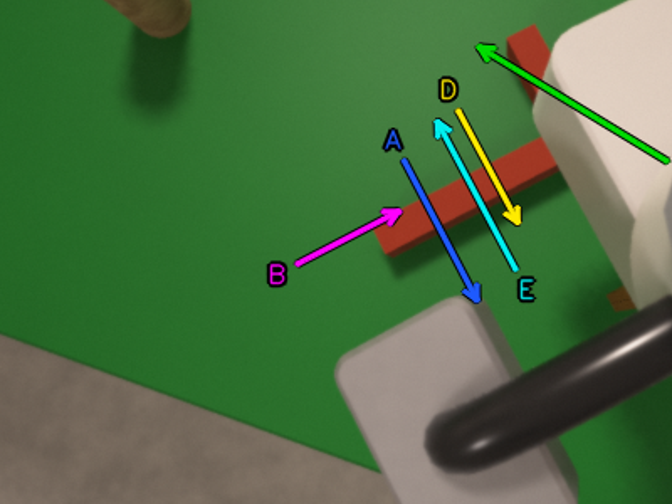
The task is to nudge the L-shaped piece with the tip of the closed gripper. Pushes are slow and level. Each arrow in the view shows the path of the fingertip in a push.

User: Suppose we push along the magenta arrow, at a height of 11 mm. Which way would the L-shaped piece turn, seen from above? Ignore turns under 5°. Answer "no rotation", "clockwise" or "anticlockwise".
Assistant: no rotation
